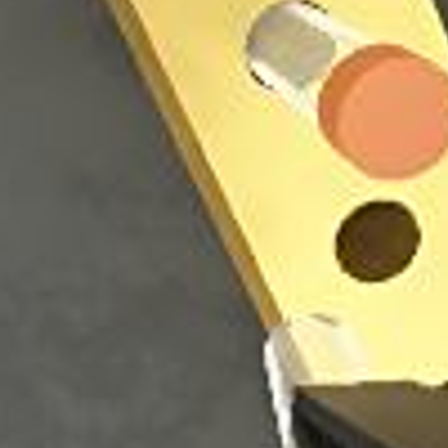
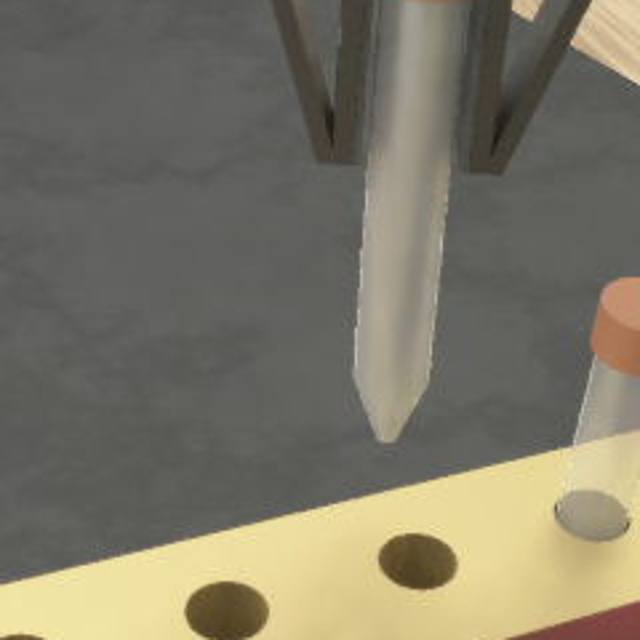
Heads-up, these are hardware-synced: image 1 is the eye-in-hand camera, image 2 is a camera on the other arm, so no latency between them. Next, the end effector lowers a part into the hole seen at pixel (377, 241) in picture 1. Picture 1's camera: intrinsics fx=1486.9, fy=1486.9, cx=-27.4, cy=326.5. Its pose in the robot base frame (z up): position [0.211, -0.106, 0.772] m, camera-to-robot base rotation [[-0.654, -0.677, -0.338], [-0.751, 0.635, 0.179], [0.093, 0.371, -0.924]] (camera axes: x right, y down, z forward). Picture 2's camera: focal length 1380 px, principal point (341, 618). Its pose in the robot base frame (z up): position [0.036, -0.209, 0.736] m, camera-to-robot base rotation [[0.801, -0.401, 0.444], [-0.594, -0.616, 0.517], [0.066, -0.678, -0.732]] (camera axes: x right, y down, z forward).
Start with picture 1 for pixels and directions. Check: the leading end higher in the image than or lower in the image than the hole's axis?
lower
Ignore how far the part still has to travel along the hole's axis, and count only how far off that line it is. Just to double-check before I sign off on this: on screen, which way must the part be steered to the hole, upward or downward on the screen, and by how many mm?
Upward, 5.8 mm
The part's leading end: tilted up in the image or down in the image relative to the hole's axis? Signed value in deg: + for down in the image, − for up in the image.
-1
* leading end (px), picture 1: (302, 323)
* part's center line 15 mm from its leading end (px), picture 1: (318, 379)
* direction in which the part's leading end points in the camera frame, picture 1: [0.09, -0.39, 0.92]
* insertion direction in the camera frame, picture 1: [-0.09, -0.37, 0.92]
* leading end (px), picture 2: (385, 438)
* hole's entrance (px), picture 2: (418, 561)
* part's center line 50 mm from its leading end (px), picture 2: (420, 37)
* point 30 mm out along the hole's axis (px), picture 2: (445, 376)
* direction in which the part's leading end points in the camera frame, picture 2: [-0.06, 0.80, 0.59]
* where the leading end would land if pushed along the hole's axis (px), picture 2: (379, 496)
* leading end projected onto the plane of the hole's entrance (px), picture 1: (276, 291)
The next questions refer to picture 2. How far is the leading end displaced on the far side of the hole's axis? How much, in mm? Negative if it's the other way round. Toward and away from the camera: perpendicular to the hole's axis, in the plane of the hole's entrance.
11.6
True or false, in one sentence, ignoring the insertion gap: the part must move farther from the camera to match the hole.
False, it must not move farther from the camera.
